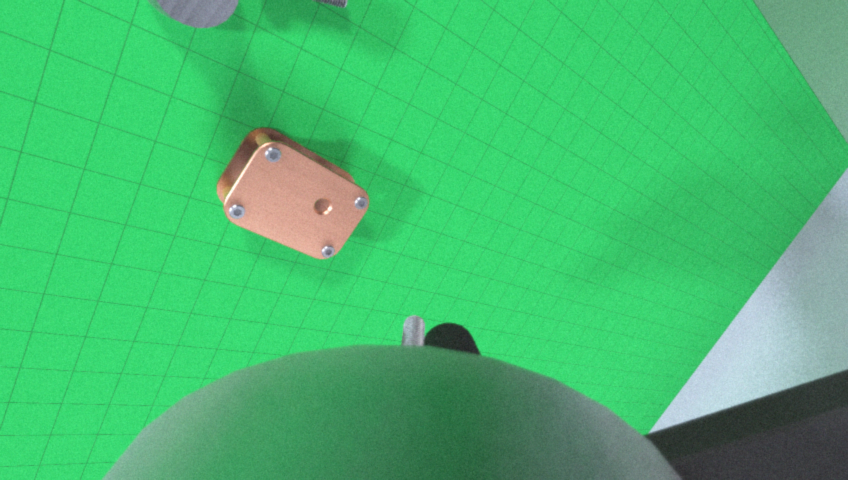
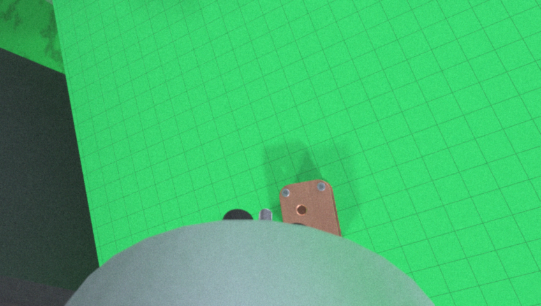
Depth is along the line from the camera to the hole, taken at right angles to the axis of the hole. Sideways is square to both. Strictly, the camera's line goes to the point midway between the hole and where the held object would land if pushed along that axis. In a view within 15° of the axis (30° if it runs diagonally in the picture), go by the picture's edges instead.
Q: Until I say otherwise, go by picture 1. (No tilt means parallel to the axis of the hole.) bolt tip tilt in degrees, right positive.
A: 20

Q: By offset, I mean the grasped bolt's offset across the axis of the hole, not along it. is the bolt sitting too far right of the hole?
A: yes

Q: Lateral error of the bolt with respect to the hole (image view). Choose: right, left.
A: Right

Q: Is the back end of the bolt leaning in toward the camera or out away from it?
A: toward

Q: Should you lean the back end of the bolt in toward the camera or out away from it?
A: away

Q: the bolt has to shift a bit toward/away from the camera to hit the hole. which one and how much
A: toward, 1 mm

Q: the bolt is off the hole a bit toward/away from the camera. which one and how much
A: away, 1 mm
